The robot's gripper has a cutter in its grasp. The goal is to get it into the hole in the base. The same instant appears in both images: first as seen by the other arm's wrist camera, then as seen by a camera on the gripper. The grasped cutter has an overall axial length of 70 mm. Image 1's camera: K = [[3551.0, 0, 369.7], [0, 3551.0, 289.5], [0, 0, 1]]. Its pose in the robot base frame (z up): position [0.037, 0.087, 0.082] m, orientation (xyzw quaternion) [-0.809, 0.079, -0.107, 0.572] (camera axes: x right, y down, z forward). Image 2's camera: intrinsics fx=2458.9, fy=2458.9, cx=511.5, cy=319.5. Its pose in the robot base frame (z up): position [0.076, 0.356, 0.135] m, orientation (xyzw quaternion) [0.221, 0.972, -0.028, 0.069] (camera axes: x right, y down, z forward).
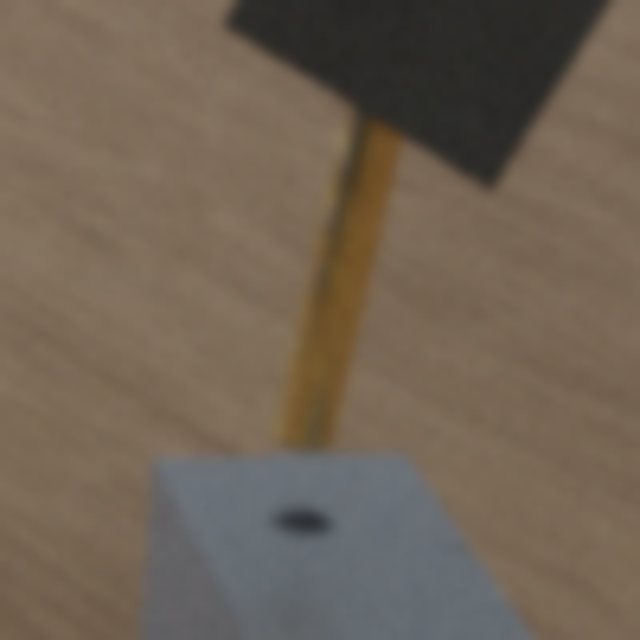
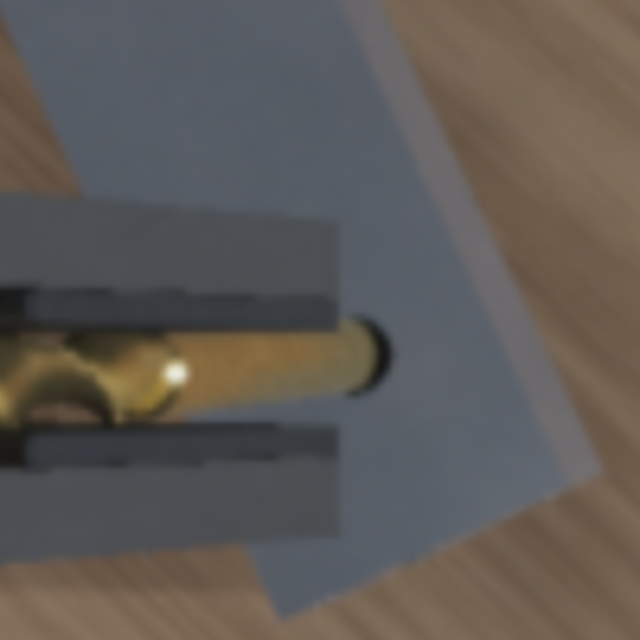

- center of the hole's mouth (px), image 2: (353, 355)
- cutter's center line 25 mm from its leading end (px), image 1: (370, 146)
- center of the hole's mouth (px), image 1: (303, 522)
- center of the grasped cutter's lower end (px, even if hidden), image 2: (341, 354)
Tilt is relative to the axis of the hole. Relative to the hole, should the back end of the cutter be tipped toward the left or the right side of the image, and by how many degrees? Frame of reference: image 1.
Toward the left side, 7.7 degrees
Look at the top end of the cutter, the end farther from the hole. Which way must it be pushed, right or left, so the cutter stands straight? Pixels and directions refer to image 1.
Left
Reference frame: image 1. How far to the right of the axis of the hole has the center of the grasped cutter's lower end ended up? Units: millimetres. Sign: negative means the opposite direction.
-0.7
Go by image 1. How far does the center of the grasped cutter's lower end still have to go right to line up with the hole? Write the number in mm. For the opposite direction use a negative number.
0.7
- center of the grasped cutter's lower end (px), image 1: (301, 443)
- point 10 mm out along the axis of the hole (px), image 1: (313, 405)
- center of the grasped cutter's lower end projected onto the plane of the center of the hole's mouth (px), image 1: (295, 520)
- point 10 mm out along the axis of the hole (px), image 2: (320, 354)
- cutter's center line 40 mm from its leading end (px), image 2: (63, 381)
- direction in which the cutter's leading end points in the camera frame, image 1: [-0.22, 0.93, 0.30]
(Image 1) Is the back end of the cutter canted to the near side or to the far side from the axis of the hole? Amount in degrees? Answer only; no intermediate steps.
far side, 1.1 deg
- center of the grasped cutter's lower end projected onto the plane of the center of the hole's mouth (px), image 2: (363, 355)
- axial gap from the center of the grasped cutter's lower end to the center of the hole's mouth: 6.7 mm
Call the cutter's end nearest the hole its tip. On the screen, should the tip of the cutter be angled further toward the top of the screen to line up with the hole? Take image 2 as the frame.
No
